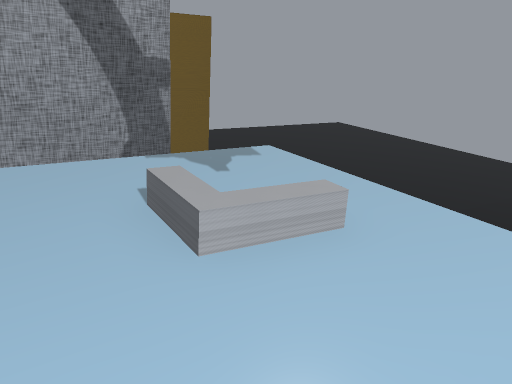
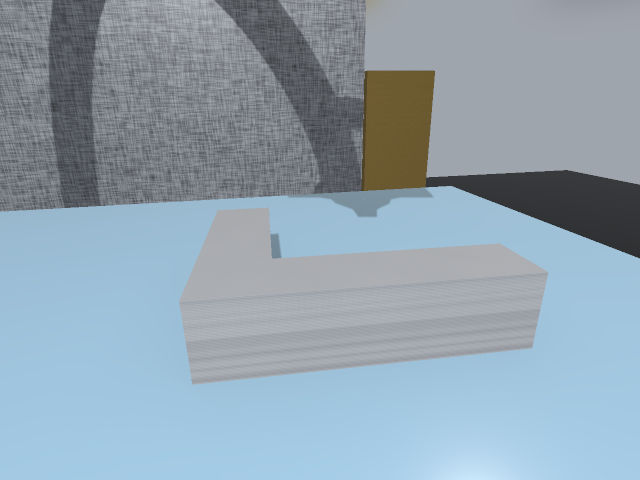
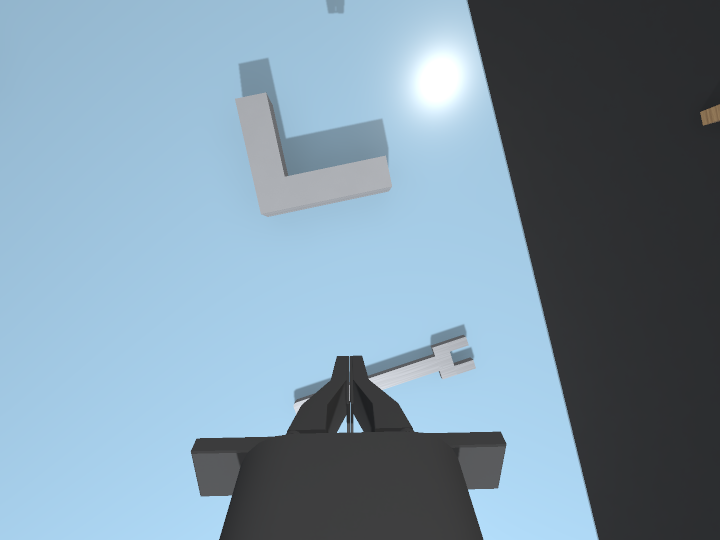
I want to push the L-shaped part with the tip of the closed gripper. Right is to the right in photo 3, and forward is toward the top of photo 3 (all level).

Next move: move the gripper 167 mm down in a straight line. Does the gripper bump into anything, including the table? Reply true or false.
false
